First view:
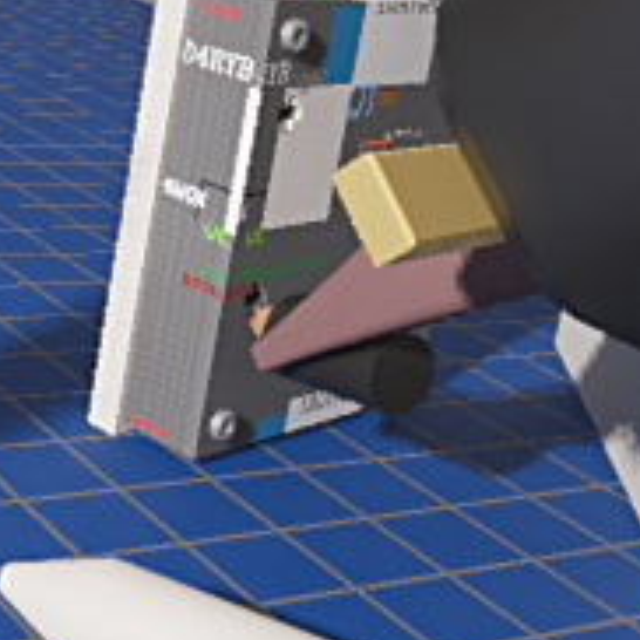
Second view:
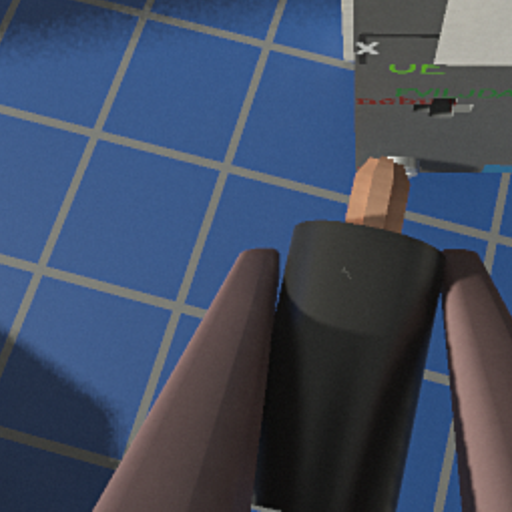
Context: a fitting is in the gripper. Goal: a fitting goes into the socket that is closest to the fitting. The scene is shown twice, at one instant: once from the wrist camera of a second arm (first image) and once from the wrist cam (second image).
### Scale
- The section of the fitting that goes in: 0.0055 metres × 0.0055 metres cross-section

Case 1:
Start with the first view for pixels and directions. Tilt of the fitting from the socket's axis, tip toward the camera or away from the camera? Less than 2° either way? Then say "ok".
Away
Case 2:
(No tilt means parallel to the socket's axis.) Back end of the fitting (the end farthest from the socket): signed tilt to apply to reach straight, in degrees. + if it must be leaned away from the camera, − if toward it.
13°
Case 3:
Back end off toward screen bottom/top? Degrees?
Toward screen top, 2°
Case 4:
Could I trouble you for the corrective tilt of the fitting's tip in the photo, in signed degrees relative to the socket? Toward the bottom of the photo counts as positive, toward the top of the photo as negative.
-2°
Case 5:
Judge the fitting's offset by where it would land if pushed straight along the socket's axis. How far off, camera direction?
5.0 mm too close to the camera.
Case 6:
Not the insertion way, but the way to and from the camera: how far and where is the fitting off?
5.0 mm too close to the camera
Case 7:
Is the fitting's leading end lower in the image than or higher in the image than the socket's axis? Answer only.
Lower
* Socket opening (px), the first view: [255, 299]
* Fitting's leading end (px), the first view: [259, 320]
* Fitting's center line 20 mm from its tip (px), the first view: [347, 354]
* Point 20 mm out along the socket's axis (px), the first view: [354, 341]
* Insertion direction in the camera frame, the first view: [-0.66, -0.26, 0.70]
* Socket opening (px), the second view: [442, 108]
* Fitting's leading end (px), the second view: [386, 163]
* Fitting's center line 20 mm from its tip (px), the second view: [343, 372]
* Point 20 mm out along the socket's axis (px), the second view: [448, 313]
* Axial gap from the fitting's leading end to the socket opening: 5.5 mm
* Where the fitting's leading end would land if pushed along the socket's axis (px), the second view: [386, 110]
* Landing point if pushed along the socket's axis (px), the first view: [233, 309]
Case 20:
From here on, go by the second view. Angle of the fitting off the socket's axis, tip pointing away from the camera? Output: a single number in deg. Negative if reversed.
+7
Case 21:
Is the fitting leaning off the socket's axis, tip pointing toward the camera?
No
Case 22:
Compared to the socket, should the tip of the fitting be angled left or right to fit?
Left.
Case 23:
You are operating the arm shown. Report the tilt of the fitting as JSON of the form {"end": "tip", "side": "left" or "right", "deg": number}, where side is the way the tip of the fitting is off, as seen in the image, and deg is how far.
{"end": "tip", "side": "right", "deg": 11}
